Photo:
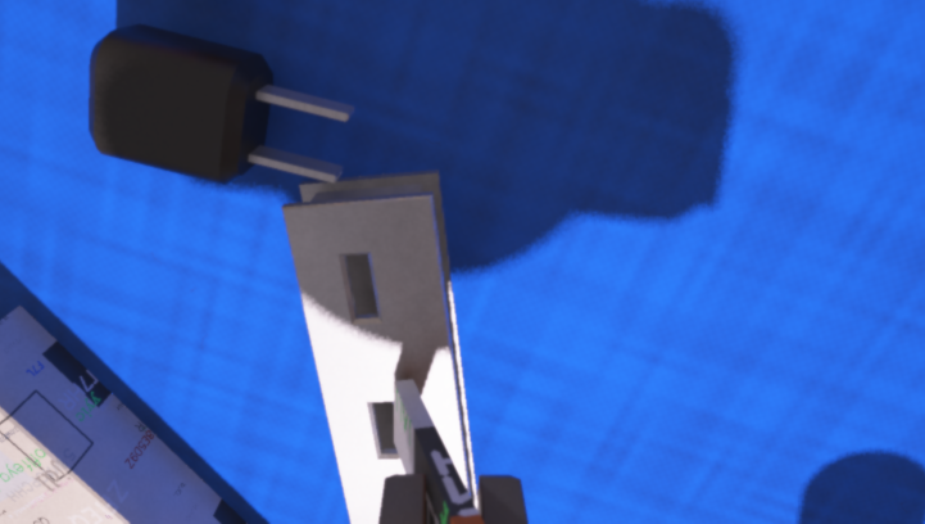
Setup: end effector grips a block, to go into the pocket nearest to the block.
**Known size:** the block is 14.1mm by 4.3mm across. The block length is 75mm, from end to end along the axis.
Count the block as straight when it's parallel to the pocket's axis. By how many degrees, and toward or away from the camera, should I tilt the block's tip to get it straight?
15 degrees, toward the camera.
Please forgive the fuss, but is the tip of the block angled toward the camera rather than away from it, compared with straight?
No
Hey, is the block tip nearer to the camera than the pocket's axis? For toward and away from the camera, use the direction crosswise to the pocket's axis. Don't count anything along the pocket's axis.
Yes
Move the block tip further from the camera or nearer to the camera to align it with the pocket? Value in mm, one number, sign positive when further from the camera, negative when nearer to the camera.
8.5
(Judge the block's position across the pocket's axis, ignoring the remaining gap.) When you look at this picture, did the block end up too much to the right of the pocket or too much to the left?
right
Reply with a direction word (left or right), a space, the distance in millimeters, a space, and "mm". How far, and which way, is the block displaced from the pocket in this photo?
right 2.7 mm
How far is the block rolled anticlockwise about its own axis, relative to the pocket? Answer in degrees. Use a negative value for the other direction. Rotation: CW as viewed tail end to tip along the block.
-8
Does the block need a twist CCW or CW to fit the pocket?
It needs an 8° twist CCW.
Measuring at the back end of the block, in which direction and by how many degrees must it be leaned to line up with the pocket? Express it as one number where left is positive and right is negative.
+16°
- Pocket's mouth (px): [386, 430]
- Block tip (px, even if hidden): [403, 409]
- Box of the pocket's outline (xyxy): [370, 403, 401, 457]
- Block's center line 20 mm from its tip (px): [424, 460]
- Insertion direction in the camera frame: [0.10, -0.38, 0.92]
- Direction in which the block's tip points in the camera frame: [-0.23, -0.18, 0.96]
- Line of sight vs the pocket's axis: 42°
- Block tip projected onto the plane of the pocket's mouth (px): [404, 403]
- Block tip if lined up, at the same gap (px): [384, 437]
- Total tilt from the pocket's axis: 22°
